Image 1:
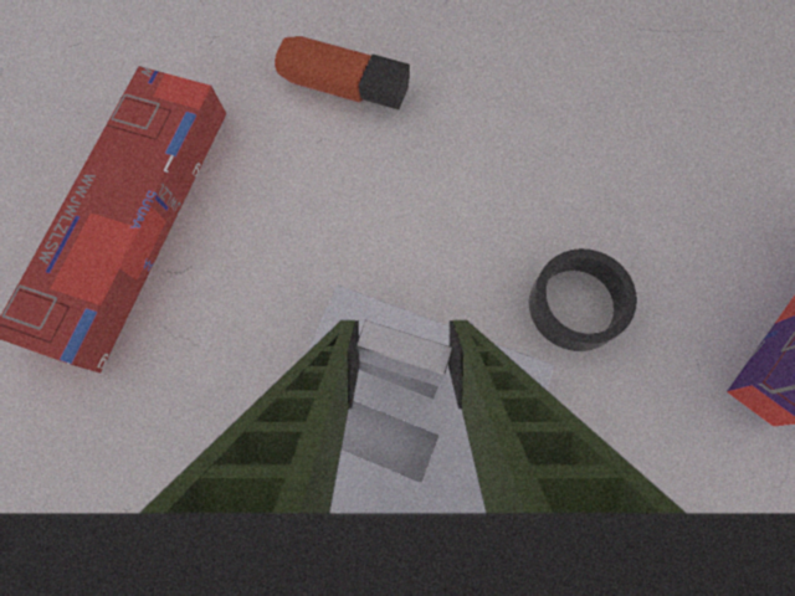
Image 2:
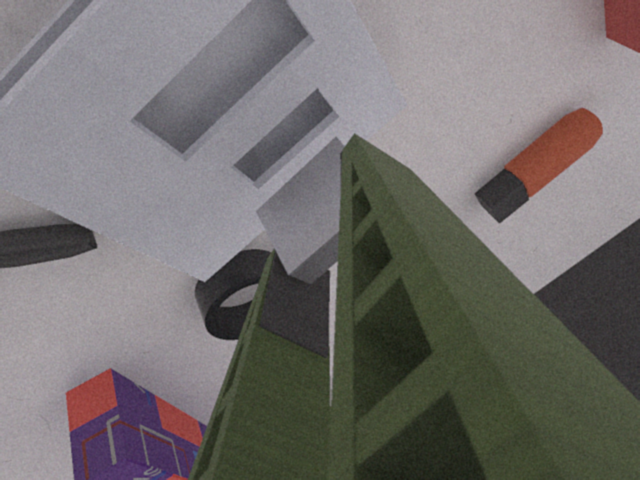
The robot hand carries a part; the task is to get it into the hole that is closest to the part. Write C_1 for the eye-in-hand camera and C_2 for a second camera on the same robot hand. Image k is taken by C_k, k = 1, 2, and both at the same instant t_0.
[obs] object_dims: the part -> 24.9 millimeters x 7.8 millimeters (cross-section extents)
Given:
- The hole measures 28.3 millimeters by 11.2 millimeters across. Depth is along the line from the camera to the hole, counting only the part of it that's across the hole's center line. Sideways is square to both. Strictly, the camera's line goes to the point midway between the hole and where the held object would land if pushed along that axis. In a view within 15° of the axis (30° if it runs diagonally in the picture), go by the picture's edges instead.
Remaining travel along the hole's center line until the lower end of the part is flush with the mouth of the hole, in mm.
14.8 mm
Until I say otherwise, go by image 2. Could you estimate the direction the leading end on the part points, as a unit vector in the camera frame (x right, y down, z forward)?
[-0.42, -0.69, 0.58]
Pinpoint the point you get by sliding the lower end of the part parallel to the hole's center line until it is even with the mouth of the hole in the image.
(279, 146)
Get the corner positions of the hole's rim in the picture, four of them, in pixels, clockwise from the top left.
(230, 167), (317, 87), (339, 116), (258, 189)
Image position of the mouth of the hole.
(286, 141)
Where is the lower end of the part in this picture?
(303, 181)
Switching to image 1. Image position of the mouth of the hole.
(399, 367)
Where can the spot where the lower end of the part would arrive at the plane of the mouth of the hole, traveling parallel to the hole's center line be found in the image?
(404, 370)
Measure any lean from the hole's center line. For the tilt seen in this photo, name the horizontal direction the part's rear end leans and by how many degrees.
Right, 2°
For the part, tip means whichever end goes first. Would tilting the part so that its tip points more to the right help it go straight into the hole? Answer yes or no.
yes
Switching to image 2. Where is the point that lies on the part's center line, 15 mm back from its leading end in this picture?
(332, 225)
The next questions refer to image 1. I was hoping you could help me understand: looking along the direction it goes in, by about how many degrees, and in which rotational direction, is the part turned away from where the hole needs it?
4° counterclockwise
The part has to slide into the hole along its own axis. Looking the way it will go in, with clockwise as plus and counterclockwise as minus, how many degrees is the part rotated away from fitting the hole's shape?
-4°
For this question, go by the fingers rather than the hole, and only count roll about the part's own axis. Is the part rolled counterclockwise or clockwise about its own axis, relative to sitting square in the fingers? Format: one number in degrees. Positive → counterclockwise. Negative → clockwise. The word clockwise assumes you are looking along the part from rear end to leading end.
-18
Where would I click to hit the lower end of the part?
(403, 361)
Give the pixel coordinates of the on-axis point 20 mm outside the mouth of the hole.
(396, 355)
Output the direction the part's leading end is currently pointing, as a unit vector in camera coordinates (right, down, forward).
[0.00, 0.31, 0.95]
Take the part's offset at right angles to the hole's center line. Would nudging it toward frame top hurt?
No
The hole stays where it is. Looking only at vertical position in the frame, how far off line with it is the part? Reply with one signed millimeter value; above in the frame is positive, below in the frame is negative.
-0.9 mm
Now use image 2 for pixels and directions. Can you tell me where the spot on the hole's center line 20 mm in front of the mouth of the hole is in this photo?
(320, 189)
